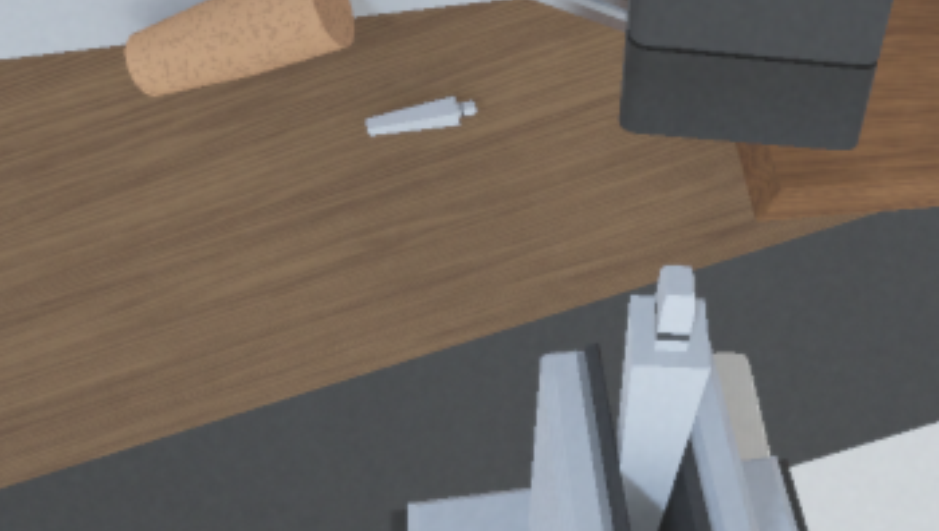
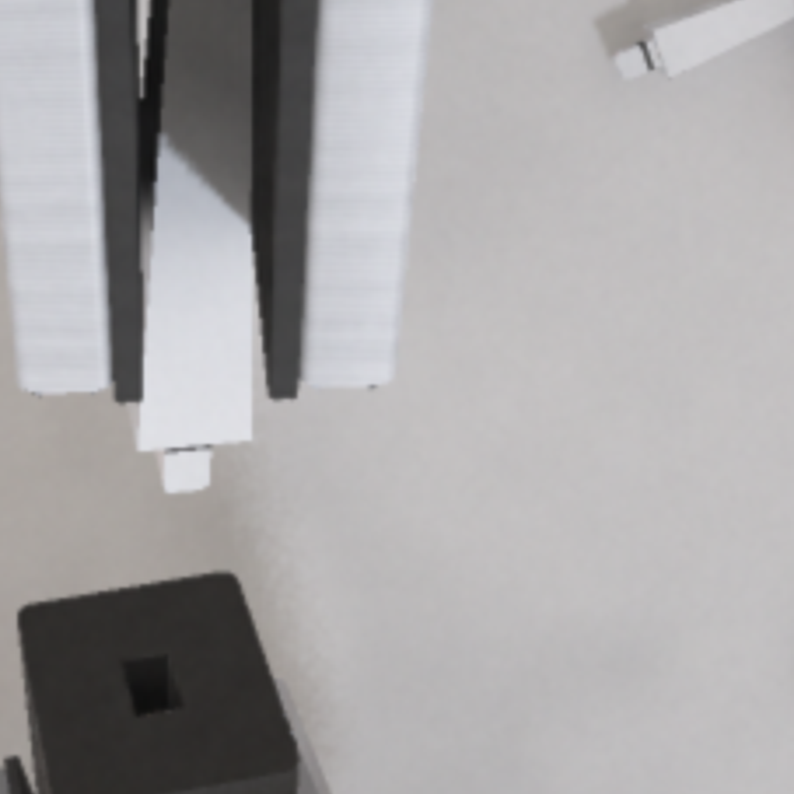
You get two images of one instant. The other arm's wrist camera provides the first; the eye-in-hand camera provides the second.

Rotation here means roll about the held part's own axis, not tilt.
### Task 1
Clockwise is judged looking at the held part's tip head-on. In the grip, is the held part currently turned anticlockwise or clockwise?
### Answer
clockwise

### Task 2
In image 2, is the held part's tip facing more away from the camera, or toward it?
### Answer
away

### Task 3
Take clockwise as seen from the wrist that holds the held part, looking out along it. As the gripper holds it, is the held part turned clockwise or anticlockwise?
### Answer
anticlockwise
